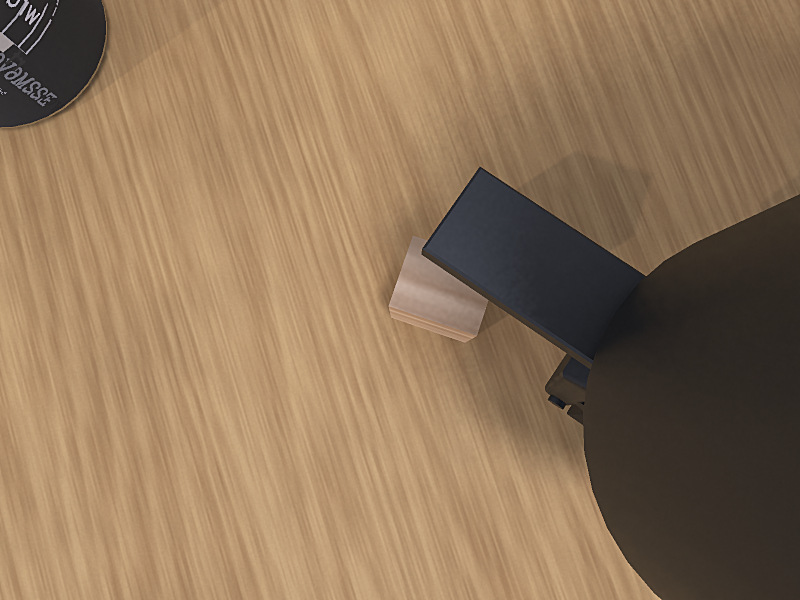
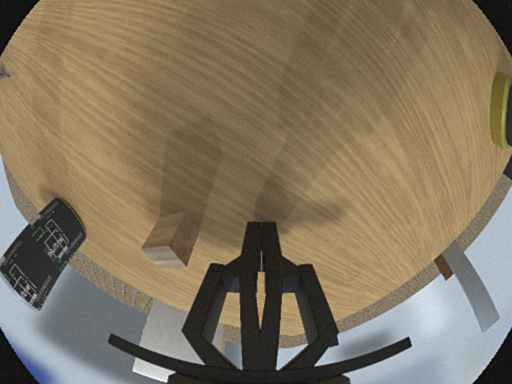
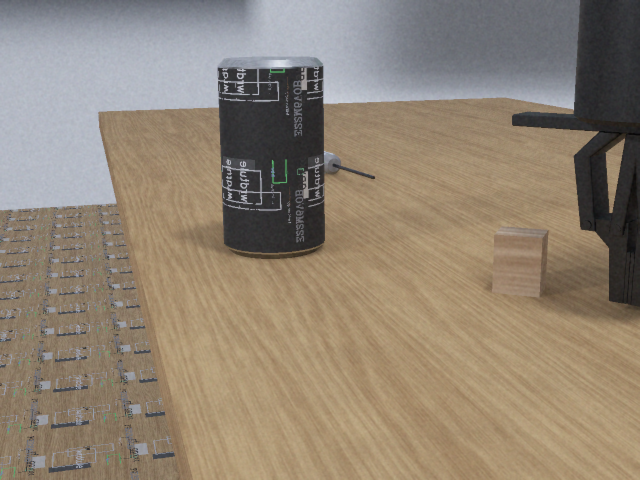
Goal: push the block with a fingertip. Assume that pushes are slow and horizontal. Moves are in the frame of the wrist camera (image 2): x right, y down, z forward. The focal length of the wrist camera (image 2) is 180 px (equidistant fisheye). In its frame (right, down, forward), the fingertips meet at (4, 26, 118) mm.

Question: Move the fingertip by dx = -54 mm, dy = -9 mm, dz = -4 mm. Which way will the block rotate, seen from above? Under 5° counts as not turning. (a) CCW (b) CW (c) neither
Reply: a

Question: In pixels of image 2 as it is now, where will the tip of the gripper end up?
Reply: (181, 218)

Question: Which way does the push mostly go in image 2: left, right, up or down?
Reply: left

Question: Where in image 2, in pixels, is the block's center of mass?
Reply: (171, 240)

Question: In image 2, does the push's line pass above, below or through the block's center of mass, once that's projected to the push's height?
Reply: Above it
